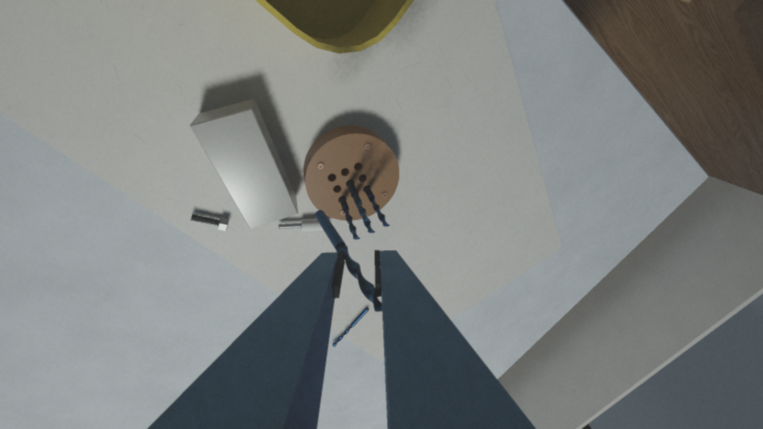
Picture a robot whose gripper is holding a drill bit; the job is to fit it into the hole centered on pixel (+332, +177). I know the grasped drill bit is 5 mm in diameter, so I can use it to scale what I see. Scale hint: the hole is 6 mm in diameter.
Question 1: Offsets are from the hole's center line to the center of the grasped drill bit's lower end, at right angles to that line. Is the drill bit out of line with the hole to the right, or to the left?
left

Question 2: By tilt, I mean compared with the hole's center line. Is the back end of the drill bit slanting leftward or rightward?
It slants rightward.

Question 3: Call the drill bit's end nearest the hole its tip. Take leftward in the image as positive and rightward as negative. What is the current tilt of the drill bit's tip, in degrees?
11°

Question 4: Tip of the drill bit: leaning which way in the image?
Left

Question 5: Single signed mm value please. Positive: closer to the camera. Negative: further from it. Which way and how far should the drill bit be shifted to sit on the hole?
-17.3

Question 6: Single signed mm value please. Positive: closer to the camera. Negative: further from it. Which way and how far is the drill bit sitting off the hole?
17.3

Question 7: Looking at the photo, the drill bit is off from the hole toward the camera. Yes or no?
Yes
